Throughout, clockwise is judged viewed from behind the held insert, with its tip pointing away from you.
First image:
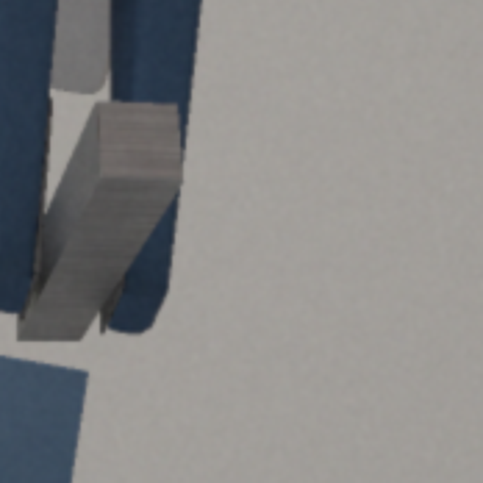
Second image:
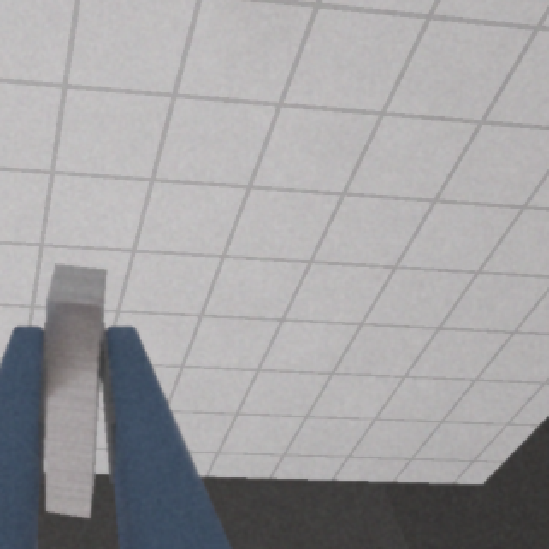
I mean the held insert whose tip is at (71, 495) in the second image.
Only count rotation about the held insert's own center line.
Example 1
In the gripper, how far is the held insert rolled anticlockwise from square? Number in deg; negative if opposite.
-8
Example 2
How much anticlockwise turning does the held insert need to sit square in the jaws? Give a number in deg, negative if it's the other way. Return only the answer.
8
